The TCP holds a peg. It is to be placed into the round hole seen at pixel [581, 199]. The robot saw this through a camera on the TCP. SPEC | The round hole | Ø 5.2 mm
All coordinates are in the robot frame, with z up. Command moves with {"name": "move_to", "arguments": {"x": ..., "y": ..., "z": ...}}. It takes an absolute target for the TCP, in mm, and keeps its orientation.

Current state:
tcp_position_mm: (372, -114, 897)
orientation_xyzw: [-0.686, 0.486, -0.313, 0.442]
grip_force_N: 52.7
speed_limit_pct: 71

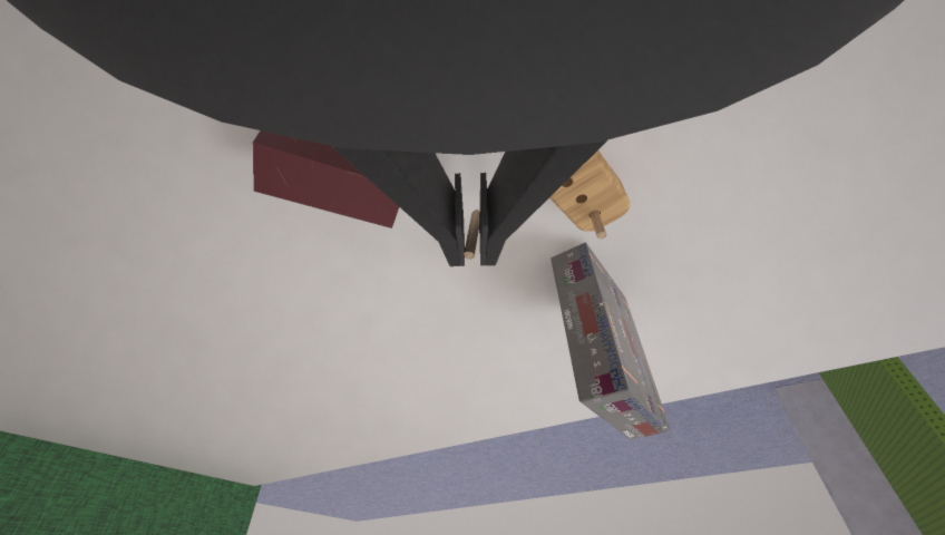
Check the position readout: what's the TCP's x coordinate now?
372 mm
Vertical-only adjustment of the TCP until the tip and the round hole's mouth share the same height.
{"name": "move_to", "arguments": {"x": 372, "y": -114, "z": 889}}
